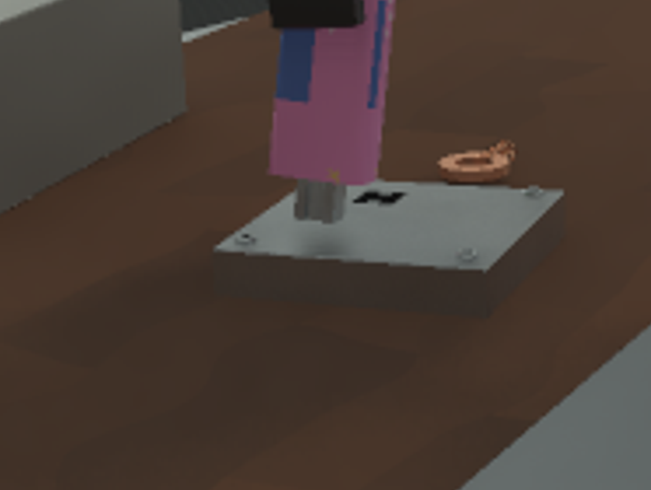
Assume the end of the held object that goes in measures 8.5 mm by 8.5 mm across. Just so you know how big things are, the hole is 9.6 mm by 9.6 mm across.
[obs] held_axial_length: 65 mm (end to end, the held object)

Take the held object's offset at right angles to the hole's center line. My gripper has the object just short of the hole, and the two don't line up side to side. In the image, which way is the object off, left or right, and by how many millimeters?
Left, 13.3 mm
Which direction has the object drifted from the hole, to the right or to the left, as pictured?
It has drifted to the left.
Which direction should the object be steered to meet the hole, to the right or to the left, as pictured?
It should be steered to the right.
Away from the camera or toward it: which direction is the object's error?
Toward the camera.
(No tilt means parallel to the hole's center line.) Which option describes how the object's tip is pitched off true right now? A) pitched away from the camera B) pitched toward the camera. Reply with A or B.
B
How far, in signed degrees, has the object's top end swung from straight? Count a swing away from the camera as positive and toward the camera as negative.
+7°
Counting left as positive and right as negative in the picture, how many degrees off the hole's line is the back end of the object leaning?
-8°
